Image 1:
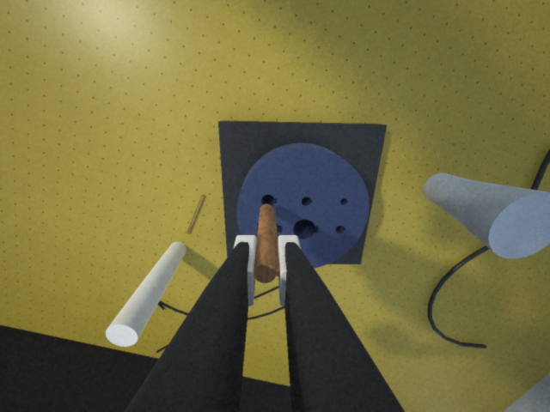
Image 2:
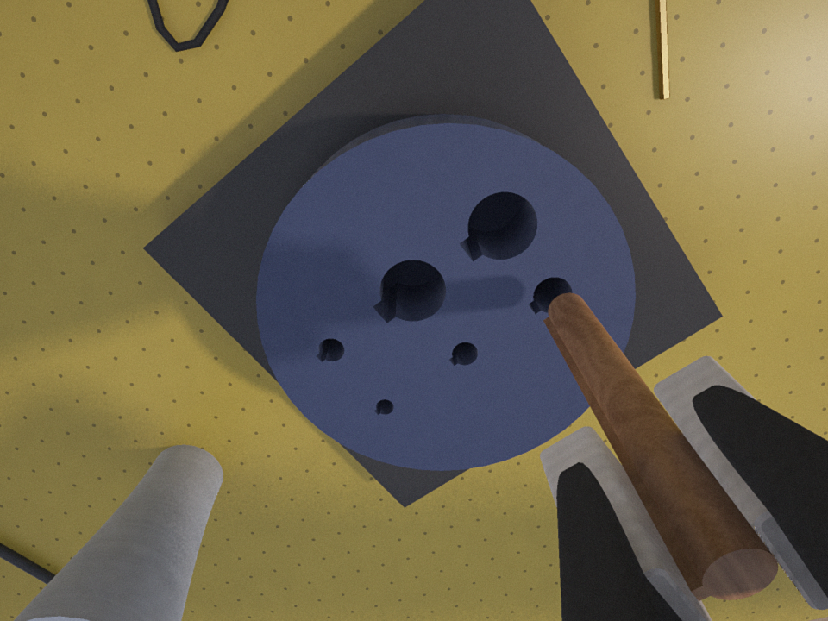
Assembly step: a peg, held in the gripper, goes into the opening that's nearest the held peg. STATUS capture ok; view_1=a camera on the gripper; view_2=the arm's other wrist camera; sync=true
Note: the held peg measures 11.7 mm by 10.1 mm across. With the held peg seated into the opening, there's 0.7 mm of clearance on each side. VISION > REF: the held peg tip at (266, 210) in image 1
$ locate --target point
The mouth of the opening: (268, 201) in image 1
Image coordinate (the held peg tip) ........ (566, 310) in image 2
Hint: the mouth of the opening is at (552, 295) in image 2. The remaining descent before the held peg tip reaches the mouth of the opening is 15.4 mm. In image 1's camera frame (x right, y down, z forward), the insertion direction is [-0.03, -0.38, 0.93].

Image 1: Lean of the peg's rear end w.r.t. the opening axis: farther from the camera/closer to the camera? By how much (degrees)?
3° closer
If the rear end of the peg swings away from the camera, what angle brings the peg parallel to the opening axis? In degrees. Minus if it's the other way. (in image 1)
3
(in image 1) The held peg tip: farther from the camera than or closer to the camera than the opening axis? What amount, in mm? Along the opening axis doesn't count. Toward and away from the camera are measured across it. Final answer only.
2 mm farther
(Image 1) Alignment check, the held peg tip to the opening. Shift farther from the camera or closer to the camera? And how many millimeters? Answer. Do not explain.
2 mm closer
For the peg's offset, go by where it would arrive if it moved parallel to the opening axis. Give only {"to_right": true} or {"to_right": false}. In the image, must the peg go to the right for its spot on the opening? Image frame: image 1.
{"to_right": true}
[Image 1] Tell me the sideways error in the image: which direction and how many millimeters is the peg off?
Left, 1 mm
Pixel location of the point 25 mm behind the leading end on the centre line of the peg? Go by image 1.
(266, 223)
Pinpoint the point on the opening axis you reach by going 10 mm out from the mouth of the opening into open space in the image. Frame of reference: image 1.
(268, 205)
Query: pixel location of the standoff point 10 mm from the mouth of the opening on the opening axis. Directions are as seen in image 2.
(561, 308)
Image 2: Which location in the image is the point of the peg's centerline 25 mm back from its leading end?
(598, 358)
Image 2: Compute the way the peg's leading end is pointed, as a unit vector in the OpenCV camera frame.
[-0.03, -0.43, 0.90]
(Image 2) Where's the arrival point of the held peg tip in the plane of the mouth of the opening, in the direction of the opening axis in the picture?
(553, 288)
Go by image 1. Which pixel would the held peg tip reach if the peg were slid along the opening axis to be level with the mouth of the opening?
(266, 202)
